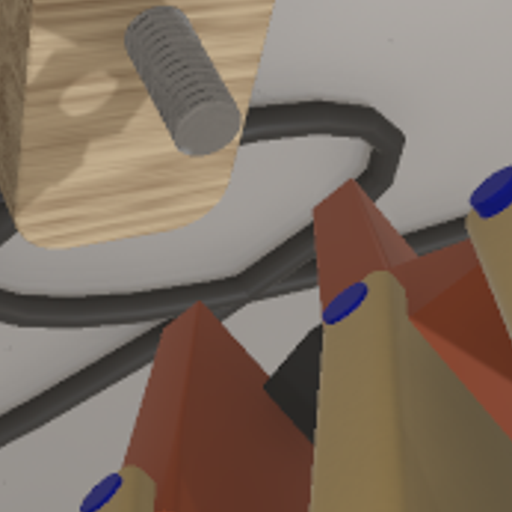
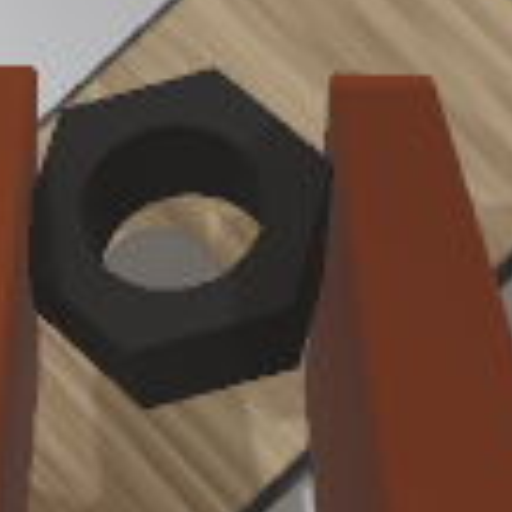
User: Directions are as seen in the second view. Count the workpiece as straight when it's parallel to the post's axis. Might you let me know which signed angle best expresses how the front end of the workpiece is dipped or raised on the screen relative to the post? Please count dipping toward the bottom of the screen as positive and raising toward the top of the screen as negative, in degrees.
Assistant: +20°

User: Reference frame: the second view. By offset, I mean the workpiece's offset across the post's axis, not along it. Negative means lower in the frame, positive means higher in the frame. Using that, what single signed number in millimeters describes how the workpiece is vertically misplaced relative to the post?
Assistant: -2.6 mm

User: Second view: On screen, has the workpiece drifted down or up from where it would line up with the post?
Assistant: Down

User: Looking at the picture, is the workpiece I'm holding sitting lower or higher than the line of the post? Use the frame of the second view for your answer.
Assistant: lower

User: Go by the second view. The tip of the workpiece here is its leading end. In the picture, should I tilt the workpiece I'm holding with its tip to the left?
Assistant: Yes
